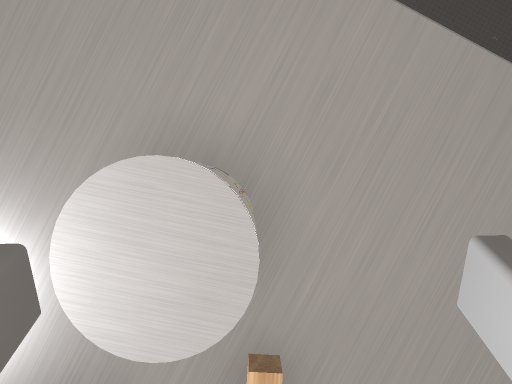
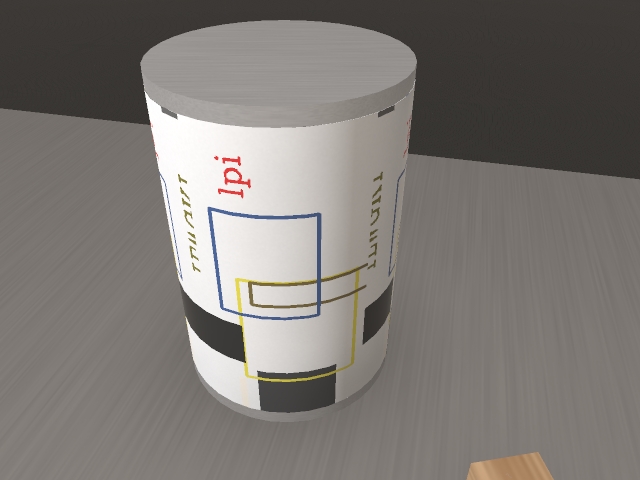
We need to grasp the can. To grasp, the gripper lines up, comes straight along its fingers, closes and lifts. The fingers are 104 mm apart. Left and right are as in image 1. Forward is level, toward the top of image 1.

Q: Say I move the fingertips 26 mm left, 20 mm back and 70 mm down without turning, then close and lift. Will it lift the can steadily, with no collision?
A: Yes

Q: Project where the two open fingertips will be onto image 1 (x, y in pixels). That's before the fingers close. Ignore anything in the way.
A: (52, 289) and (313, 284)

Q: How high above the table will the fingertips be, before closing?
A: 90 mm

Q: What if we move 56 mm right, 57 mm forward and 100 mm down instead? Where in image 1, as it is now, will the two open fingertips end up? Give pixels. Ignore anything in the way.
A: (257, 106) and (481, 104)

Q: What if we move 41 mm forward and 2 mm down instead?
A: (35, 112) and (461, 106)
